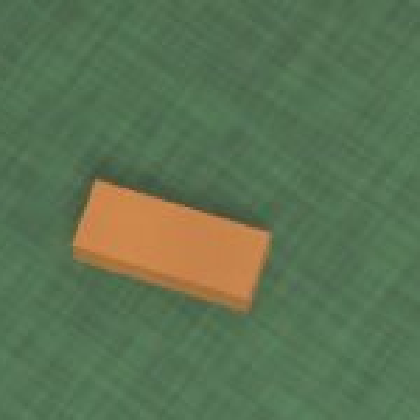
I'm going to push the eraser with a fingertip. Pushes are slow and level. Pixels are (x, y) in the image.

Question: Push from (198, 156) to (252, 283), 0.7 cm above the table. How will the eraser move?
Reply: It slides, and turns clockwise by about 35° (seen from above).

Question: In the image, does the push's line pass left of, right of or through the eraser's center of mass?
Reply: Right of it

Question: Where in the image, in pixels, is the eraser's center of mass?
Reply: (172, 246)

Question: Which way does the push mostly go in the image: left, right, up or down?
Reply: down
